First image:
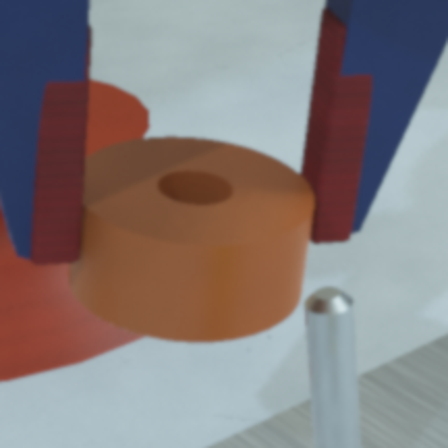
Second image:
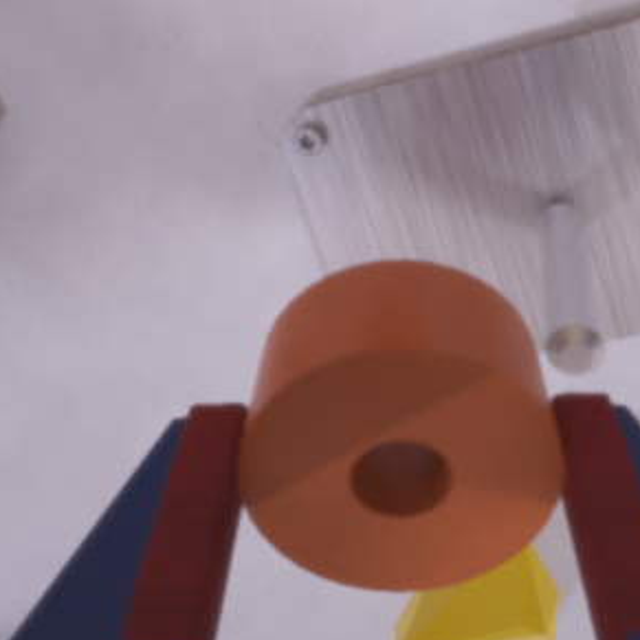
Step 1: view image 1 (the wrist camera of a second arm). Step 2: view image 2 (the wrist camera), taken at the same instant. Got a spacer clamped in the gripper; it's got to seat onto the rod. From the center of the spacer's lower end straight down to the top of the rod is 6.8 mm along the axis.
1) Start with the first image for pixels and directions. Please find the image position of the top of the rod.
(327, 292)
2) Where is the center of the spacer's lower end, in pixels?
(186, 281)
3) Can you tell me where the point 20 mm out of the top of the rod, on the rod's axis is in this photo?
(320, 170)
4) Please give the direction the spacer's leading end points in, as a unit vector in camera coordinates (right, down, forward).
[-0.16, 0.87, 0.46]
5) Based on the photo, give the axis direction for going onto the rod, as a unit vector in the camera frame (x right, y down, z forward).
[0.02, 0.89, 0.45]
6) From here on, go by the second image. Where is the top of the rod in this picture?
(576, 358)
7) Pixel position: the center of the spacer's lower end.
(399, 375)
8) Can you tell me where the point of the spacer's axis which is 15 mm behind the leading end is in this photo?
(401, 479)
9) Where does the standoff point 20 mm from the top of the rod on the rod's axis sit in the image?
(589, 479)
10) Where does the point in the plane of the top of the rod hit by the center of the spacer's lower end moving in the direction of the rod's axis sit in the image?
(407, 342)
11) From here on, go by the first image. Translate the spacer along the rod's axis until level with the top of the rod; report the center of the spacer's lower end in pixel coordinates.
(191, 323)
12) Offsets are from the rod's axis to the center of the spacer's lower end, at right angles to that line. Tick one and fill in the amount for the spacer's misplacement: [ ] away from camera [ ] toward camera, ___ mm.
Toward camera, 5.5 mm
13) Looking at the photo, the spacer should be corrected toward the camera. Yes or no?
No
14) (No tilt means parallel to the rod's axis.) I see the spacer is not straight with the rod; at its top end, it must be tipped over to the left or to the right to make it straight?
It must be tipped to the left.
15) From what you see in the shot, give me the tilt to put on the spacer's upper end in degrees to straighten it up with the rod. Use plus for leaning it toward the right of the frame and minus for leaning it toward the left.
-10°
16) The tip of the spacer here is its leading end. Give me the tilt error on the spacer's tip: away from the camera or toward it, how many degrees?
Away from the camera, 3°
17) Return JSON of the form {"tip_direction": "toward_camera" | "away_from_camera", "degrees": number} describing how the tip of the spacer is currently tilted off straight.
{"tip_direction": "away_from_camera", "degrees": 3}
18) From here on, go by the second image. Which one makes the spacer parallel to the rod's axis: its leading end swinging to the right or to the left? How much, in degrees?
Right, 9°
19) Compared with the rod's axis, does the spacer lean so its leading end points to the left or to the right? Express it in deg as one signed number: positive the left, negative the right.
9
